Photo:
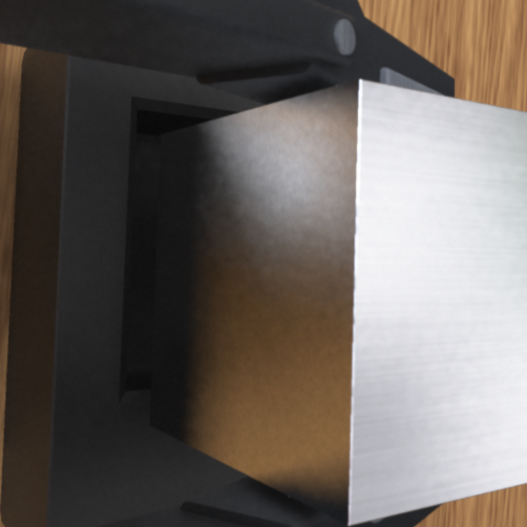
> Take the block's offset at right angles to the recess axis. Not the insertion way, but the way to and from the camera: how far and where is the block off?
1 mm too far from the camera
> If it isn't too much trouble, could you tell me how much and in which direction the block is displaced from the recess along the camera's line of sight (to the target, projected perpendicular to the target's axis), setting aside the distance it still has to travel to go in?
1 mm away from the camera
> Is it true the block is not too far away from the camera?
No
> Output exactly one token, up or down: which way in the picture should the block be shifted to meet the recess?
up
